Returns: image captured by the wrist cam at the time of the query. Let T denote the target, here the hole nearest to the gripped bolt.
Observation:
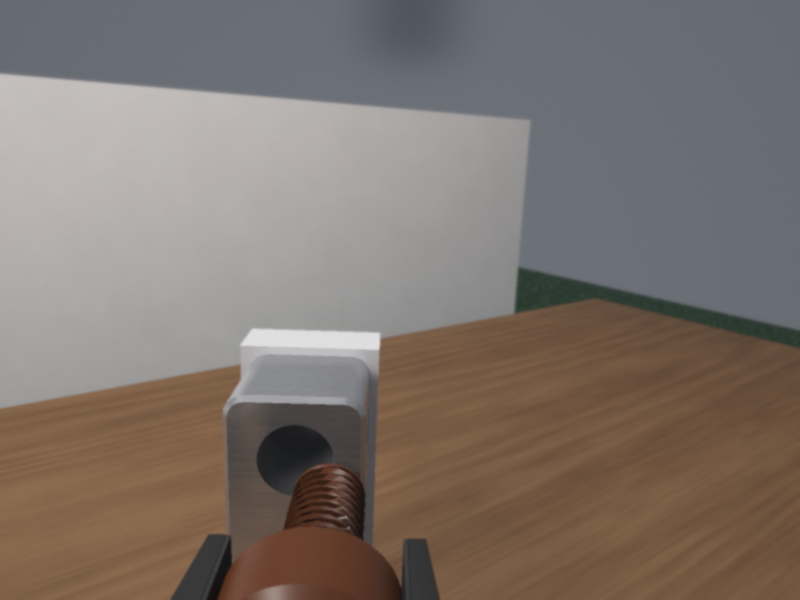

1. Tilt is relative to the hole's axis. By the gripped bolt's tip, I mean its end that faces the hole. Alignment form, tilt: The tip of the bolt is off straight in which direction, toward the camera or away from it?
The tip is off straight by 2° toward the camera.

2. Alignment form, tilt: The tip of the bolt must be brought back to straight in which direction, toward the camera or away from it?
The tip must be brought back 2° away from the camera.

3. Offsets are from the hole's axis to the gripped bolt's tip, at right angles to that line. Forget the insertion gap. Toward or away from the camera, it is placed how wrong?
Too far away from the camera

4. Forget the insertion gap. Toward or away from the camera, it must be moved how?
Toward the camera

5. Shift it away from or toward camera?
Toward

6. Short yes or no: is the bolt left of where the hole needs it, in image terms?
No

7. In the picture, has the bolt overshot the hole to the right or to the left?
It has overshot to the right.
